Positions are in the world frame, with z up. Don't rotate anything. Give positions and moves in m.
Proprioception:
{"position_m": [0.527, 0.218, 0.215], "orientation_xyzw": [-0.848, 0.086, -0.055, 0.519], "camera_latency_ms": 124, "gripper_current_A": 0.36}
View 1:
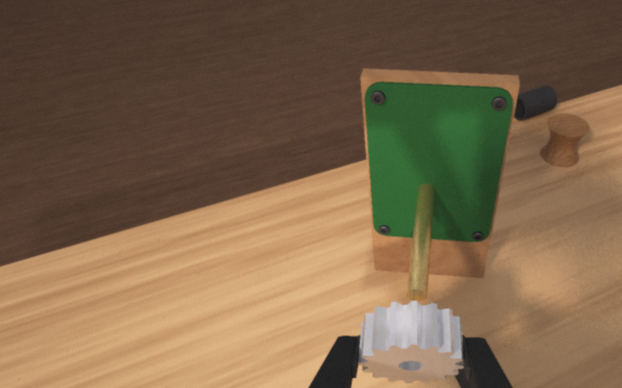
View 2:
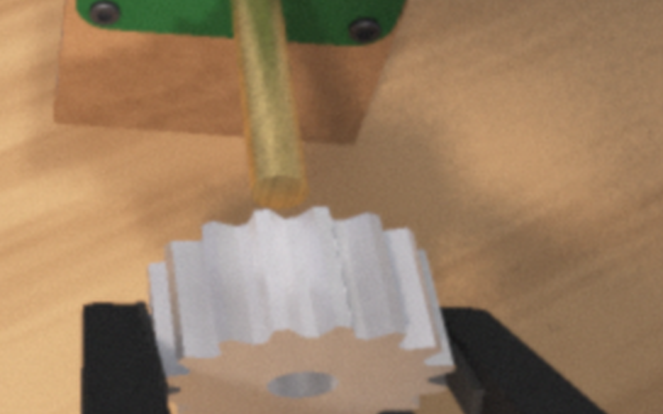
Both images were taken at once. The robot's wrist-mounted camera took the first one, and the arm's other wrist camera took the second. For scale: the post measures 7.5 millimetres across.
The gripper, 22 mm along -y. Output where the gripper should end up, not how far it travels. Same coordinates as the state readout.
[0.527, 0.196, 0.215]
